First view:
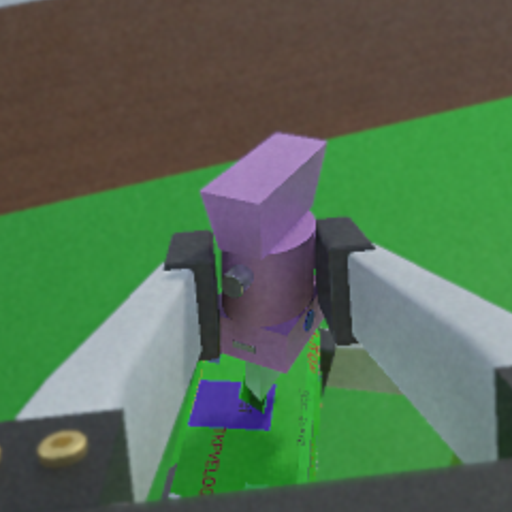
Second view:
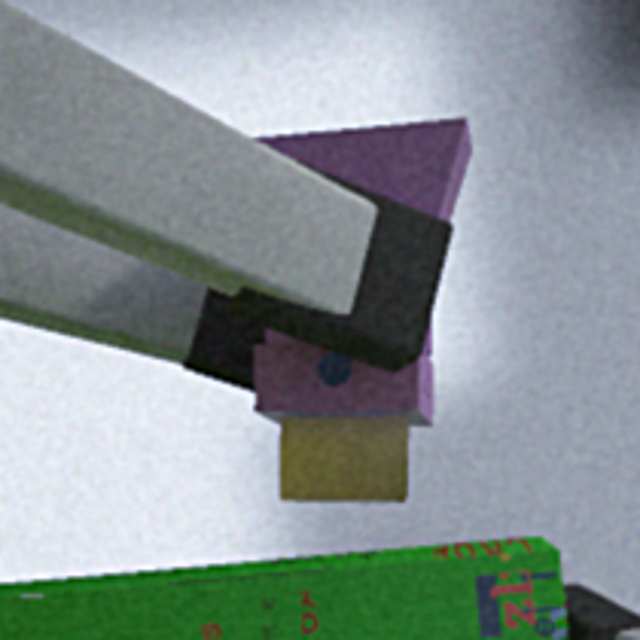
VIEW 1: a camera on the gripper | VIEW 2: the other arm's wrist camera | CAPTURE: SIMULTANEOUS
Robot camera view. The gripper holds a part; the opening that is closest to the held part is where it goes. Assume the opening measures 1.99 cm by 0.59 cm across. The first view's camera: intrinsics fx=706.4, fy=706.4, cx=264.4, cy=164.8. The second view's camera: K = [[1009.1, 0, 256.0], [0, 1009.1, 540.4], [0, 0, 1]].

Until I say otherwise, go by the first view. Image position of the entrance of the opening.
(255, 379)
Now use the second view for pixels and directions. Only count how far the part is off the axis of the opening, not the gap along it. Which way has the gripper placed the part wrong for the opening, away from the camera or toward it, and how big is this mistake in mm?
Toward the camera, 4.9 mm.
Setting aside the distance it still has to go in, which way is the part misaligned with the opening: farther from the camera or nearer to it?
Nearer
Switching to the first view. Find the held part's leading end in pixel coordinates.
(267, 373)
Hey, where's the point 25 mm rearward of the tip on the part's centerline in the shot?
(268, 283)
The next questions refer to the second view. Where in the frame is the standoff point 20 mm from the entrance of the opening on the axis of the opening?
(369, 422)
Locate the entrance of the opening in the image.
(381, 552)
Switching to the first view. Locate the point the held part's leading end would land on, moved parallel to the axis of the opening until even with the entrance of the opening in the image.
(269, 397)
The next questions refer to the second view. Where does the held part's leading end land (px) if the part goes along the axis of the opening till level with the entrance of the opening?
(350, 554)
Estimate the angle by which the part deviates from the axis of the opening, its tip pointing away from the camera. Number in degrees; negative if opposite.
2
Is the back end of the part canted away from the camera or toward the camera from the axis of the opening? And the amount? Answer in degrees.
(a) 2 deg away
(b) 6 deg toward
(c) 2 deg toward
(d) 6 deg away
c
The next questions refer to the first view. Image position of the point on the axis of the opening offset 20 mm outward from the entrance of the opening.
(250, 317)
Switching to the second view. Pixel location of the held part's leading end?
(345, 502)
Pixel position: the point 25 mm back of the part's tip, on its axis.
(348, 335)
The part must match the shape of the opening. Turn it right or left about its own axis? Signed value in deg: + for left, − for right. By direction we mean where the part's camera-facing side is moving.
-19
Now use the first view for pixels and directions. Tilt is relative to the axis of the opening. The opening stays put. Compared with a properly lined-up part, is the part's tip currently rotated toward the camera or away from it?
The tip is rotated 6° toward the camera.
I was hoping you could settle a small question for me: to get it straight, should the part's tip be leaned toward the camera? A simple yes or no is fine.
No
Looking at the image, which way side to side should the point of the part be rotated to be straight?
Right
